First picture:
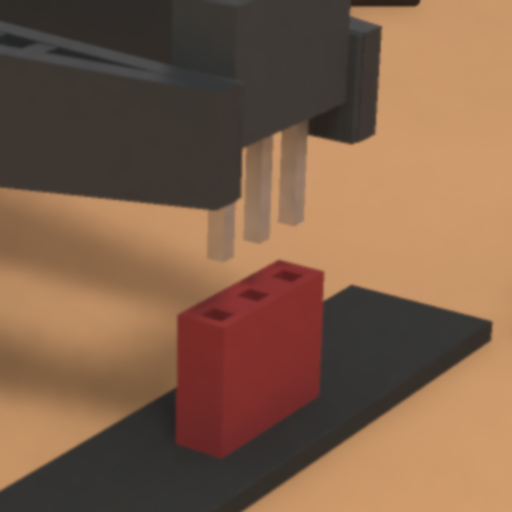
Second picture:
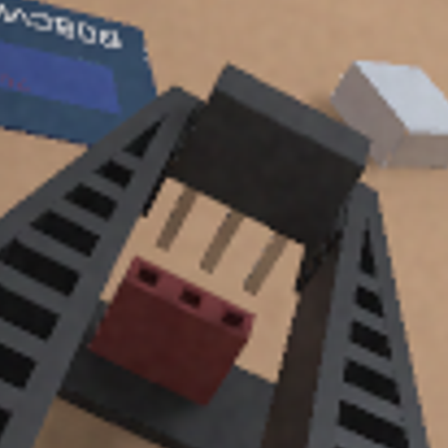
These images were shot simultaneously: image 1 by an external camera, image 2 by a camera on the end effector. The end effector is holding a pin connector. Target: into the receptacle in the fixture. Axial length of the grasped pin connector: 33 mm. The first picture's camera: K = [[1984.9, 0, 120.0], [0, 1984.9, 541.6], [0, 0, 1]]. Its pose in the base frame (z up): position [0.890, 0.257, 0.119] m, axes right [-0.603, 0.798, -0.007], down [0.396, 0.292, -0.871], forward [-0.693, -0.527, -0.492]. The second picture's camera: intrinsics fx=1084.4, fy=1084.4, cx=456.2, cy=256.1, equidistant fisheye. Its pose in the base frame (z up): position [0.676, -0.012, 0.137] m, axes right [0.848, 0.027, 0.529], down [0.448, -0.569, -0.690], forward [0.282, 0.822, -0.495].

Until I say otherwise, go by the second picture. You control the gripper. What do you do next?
It's lined up and straight, so guide it straight in.
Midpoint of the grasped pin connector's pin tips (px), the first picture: [256, 239]
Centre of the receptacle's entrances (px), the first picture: [252, 292]
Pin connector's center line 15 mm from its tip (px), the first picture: [260, 123]
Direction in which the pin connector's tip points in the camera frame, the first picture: [0.00, 0.87, 0.49]
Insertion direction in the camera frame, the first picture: [0.01, 0.87, 0.49]
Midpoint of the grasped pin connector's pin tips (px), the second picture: [206, 266]
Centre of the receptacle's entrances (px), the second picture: [190, 297]
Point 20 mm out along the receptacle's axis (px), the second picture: [241, 211]
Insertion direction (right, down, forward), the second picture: [-0.53, 0.69, 0.49]
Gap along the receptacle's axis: 7.1 mm
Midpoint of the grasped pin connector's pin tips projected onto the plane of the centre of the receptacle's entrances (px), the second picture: [189, 296]
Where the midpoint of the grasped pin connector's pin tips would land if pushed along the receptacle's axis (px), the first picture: [255, 291]
